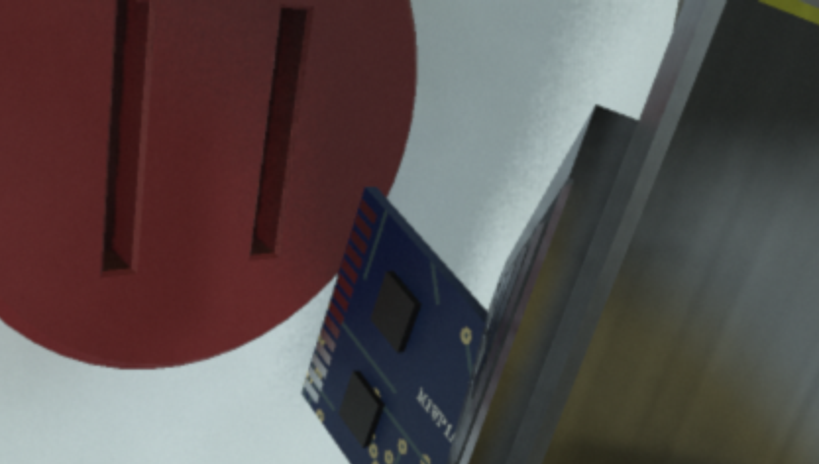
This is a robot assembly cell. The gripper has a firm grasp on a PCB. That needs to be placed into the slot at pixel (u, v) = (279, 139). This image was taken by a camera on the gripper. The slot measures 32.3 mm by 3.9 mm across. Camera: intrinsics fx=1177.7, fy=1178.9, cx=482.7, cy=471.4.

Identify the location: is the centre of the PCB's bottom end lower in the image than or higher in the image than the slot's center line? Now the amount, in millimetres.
lower, 11.8 mm
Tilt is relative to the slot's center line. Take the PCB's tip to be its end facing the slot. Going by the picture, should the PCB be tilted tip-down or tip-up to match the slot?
tip-down
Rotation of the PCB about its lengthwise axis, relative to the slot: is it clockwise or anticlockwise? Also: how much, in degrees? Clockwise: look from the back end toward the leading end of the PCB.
clockwise, 2°
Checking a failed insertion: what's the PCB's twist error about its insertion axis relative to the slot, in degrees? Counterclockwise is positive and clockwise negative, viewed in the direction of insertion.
-2°
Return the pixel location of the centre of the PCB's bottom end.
(335, 295)
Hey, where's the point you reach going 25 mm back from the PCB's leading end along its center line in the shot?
(438, 426)
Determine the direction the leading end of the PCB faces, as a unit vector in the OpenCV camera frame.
[-0.52, -0.66, 0.55]
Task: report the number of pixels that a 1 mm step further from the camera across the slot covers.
6.3
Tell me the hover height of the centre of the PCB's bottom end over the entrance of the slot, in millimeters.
20.9 mm
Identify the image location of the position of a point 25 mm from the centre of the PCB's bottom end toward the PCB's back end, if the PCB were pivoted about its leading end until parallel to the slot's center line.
(467, 394)
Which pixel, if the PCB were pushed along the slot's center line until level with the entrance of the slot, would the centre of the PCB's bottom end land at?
(244, 226)
